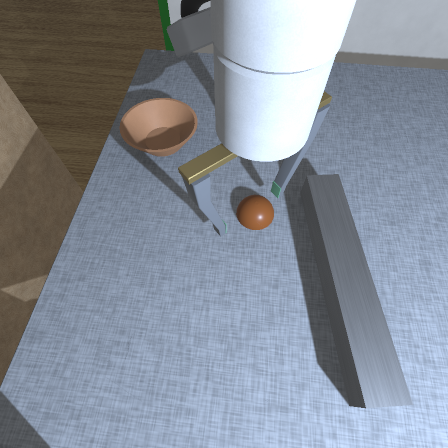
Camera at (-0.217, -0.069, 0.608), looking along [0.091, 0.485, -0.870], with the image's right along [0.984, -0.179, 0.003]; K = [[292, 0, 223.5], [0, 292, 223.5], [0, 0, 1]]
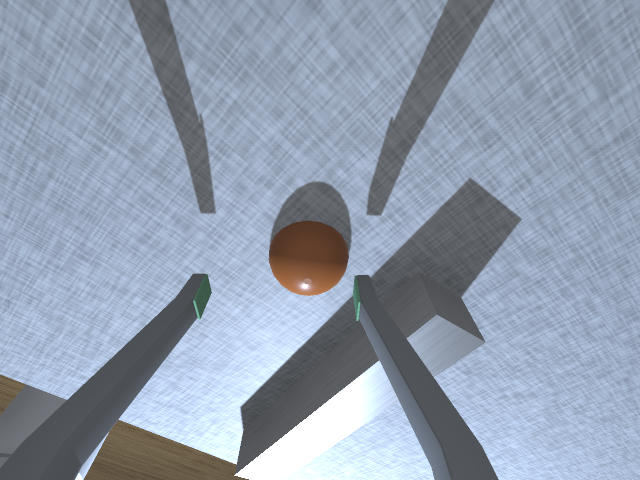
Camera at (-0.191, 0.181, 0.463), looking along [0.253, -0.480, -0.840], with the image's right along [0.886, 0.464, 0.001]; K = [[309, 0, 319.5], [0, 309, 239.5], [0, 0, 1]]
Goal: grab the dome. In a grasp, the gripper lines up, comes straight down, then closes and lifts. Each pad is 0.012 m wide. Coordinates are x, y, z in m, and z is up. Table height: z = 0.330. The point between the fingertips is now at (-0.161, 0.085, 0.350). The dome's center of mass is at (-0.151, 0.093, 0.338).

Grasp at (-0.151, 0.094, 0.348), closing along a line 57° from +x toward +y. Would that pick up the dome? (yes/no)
no
